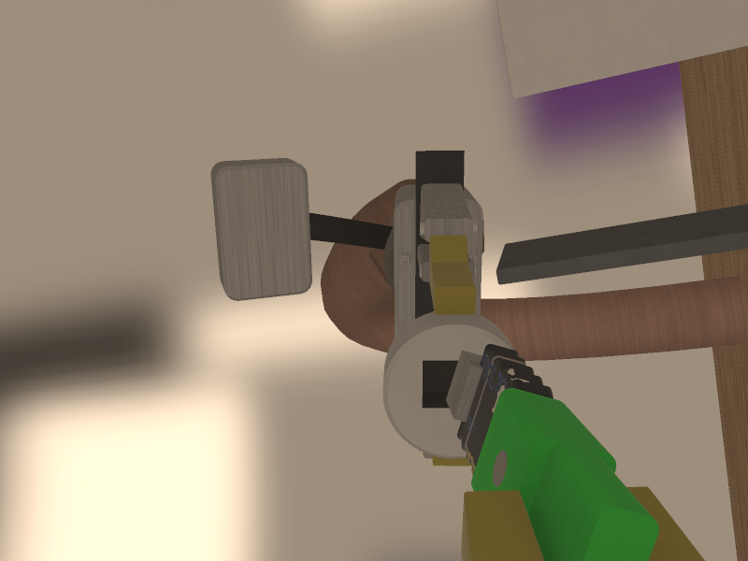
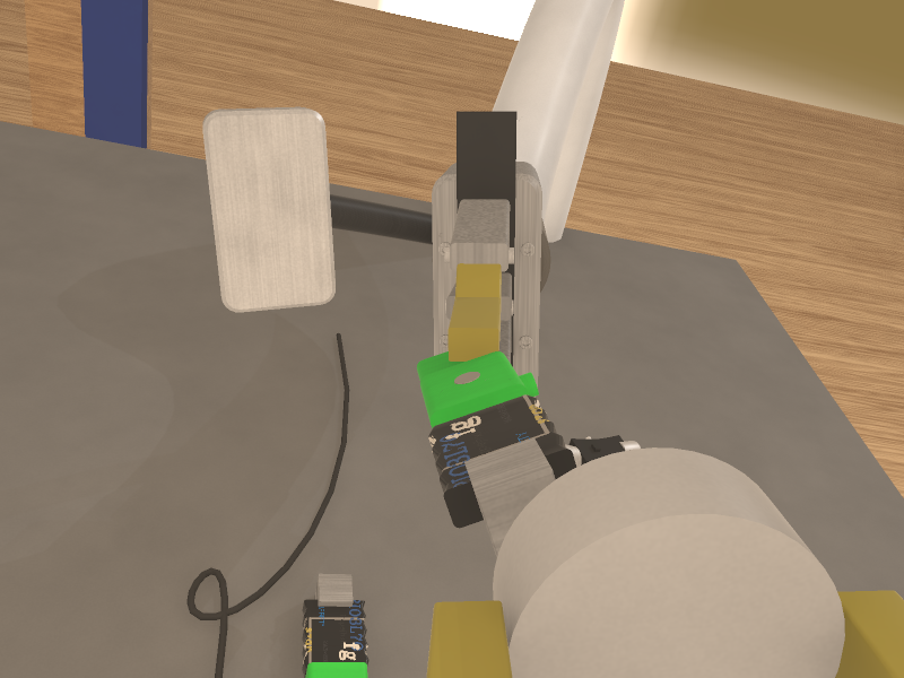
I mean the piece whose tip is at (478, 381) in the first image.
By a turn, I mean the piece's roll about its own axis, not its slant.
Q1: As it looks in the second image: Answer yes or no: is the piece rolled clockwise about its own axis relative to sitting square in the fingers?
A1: No
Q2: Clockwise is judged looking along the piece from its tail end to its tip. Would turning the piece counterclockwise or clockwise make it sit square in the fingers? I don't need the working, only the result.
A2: Counterclockwise
